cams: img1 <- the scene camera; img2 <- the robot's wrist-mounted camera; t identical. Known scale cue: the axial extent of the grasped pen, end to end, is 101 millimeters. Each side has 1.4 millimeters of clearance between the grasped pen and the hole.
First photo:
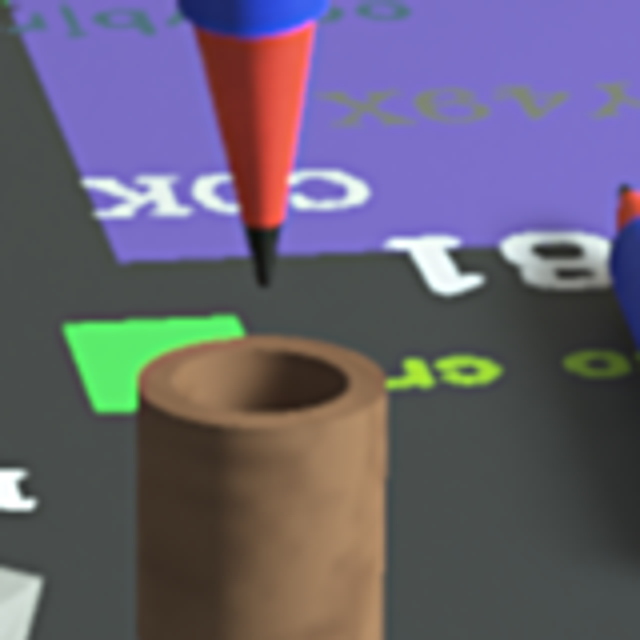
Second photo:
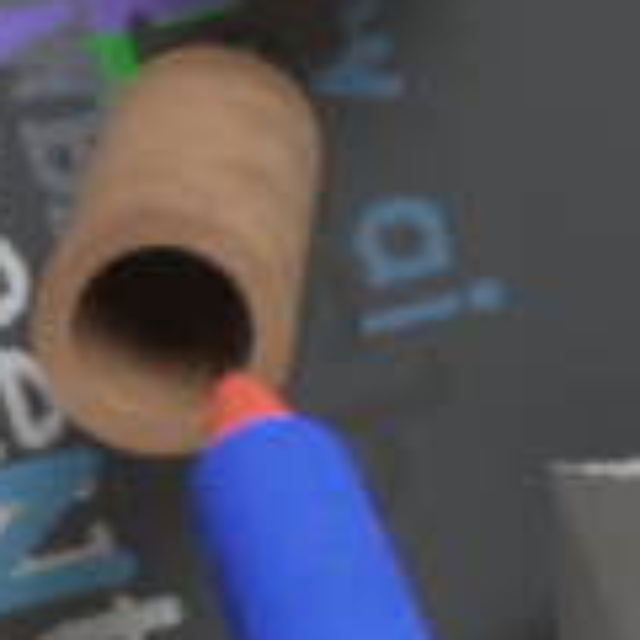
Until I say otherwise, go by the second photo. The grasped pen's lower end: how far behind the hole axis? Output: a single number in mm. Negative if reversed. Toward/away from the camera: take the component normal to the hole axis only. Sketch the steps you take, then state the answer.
The second photo: leading end at [226, 368], hole at [162, 332]
The first photo: leading end at [264, 284], hole at [261, 380]
Let g be the gap along the axis, d the offset away from the second photo's camera, and s the offset to the right in the second photo
s ≈ 5.1 mm
In the second photo it looks 1.3 mm out along the axis: 0.33 g + 0.94 d - 0.03 s = 1.3
In the first photo it looks 7.2 mm out along the axis: 0.93 g + 0.12 d - 0.34 s = 7.2
Solving: g = 9.9 mm, d = -1.9 mm
Answer: -1.9
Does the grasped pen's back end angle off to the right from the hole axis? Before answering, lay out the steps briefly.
Leading end at [226, 368]
30 mm back along its center line: [287, 531]
If it were straight, that would be at [194, 523]
The difference has a component of 92.7 px to the right
At about 15.7 px/mm, that's 92.7 / 15.7 = 5.9 mm
Its back end leans asin(5.9 / 30) = 11° that way, so its leading end points to the left
Answer: Yes
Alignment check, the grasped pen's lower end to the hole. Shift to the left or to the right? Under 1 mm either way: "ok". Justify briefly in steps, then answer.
Leading end at [226, 368], hole at [162, 332]
Gap along the axis ≈ 9.9 mm
Pushed straight in, it lands at [235, 324]
Its miss has a component of 68.8 px to the right
Scale that way ≈ 13.51 px/mm
Offset = 68.8 / 13.51 = 5.1 mm
Answer: Left
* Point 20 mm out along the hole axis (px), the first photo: [263, 131]
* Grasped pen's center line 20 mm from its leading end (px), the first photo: [254, 45]
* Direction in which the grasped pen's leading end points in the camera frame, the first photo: [0.00, 0.77, 0.63]
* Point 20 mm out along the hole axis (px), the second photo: [138, 425]
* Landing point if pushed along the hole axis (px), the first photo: [263, 407]
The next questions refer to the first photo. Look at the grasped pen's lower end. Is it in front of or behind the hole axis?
In front
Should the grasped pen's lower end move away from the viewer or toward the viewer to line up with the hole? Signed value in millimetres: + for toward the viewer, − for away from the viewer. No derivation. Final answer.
-5.4
